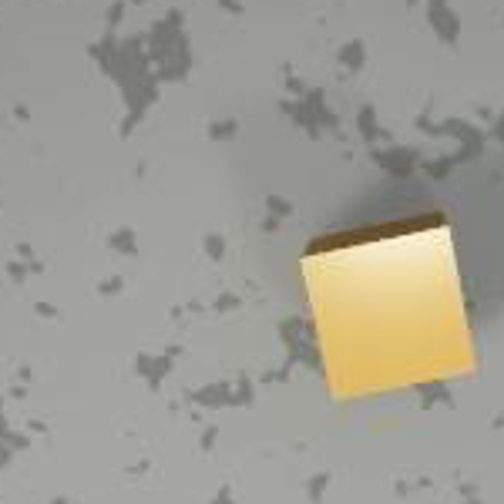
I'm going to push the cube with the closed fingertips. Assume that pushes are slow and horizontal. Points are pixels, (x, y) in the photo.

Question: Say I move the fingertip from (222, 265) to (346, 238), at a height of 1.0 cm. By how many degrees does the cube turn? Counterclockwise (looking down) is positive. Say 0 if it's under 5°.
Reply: -37
